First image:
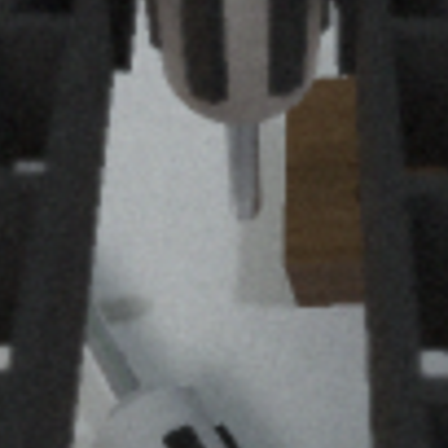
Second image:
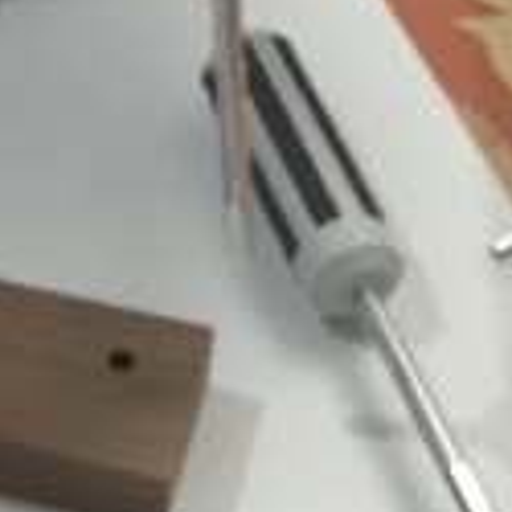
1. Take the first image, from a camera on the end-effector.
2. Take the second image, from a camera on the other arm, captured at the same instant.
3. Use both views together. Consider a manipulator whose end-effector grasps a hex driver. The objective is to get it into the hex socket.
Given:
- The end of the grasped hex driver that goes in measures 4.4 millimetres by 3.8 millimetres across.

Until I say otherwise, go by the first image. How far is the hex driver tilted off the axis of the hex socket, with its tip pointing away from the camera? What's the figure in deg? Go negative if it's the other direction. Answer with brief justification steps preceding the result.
If it were straight, the hex driver would be seen about 31° from end-on
It's seen about 19° from end-on
Its upper end leans 31 - 19 = 12° toward the camera, so its tip points away from the camera
Answer: 12

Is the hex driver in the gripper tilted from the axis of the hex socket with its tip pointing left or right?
Left

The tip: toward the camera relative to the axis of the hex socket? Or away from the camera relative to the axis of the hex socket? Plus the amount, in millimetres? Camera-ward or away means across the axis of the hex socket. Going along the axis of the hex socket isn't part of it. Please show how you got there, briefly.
The first image: tip at (244, 209), hex socket at (369, 191)
The second image: tip at (240, 251), hex socket at (121, 360)
Let g be the gap along the axis, d the offset away from the first image's camera, and s the offset to the right in the first image
s ≈ -18.0 mm
In the first image it looks 1.6 mm out along the axis: 0.51 g + 0.86 d + 0.06 s = 1.6
In the second image it looks 18.6 mm out along the axis: 0.65 g - 0.75 d - 0.06 s = 18.6
Solving: g = 18.1 mm, d = -7.6 mm
Answer: 7.6 mm toward

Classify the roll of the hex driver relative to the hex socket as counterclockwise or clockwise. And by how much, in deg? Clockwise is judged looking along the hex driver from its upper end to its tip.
Unclear from this view: probably between 29° clockwise and 12° counterclockwise. A closer look or another angle would help.
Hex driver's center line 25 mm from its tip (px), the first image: (242, 142)
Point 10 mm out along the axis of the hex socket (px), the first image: (361, 157)
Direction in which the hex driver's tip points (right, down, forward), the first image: [0.01, 0.47, 0.88]
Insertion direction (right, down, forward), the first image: [0.18, 0.61, 0.77]
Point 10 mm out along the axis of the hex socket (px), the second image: (124, 319)
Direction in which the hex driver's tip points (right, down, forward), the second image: [0.11, 0.84, 0.53]
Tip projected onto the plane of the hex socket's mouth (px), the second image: (230, 328)
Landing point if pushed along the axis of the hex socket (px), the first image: (266, 269)

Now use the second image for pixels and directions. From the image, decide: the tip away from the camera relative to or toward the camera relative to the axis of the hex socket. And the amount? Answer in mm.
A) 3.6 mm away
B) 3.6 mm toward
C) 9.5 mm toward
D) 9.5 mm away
D
